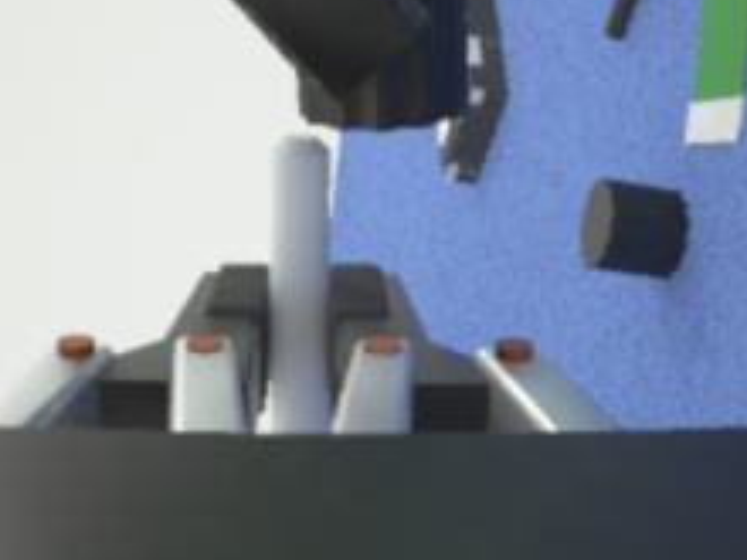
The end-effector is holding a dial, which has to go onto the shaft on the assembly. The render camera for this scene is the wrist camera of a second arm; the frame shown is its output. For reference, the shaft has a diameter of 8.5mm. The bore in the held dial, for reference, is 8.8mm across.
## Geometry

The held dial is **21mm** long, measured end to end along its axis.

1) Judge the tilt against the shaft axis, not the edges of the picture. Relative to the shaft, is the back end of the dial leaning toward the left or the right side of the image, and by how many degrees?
Toward the left side, 4 degrees
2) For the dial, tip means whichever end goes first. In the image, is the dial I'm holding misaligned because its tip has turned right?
Yes
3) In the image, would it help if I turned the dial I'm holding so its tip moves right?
No
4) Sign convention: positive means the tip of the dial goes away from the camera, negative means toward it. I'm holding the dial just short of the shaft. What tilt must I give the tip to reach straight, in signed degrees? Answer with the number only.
-4
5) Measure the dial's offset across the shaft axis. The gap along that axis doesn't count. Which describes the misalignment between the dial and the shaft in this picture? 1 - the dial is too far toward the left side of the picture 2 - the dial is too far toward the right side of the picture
2
